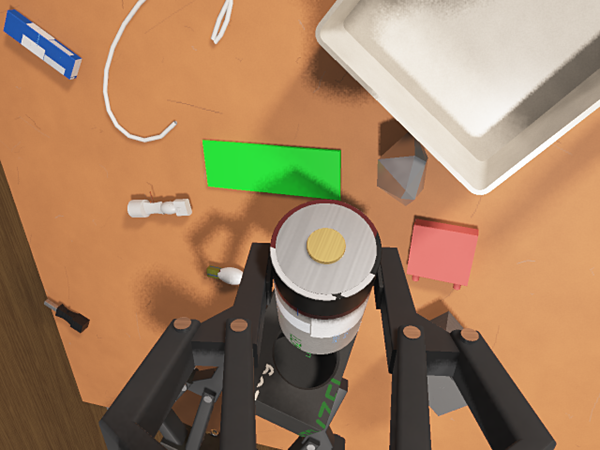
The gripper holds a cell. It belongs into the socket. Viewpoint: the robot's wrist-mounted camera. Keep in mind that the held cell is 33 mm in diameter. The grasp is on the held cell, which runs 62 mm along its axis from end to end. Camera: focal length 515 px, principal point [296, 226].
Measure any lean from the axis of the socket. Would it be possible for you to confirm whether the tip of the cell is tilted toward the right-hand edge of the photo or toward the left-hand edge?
It is tilted toward the right-hand edge.
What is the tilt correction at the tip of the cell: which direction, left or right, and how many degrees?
Left, 15°
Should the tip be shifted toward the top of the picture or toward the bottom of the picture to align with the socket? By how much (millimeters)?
down, 0.7 mm
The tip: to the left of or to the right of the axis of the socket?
left
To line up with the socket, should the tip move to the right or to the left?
right
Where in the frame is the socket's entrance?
[306, 353]
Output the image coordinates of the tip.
[319, 313]
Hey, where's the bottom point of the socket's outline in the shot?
[306, 387]
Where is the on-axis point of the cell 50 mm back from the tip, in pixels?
[324, 262]
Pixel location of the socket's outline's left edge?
[274, 351]
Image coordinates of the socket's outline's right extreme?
[337, 355]
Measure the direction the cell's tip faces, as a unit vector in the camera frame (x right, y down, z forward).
[0.01, 0.47, 0.88]
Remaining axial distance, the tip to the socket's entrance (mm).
64.2 mm
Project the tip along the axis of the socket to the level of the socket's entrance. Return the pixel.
[282, 350]
